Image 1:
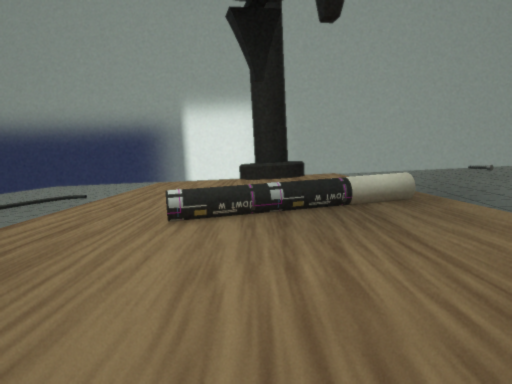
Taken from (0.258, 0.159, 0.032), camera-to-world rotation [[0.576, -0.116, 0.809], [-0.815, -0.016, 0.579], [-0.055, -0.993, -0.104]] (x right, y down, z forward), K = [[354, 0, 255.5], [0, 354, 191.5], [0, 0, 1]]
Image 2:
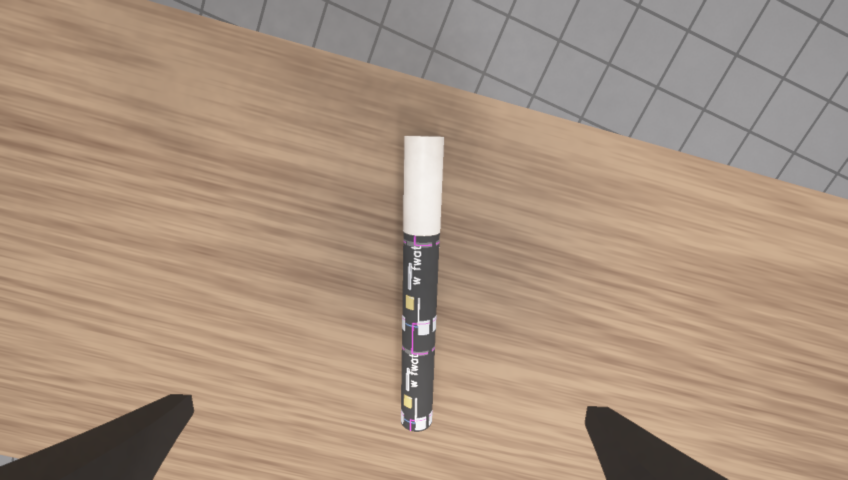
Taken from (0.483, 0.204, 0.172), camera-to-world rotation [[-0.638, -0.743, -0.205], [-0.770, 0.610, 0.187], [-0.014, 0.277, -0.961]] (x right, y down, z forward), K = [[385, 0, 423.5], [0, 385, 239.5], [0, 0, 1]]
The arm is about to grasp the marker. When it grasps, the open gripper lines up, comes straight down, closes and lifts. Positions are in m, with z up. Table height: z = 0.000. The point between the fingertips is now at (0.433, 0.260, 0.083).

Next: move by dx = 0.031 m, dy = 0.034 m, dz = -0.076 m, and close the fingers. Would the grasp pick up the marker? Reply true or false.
false

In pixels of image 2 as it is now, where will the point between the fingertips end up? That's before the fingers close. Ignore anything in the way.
(306, 288)

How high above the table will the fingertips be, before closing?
0.006 m

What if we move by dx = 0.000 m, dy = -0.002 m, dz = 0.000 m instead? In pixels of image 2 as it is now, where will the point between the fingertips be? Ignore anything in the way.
(393, 404)
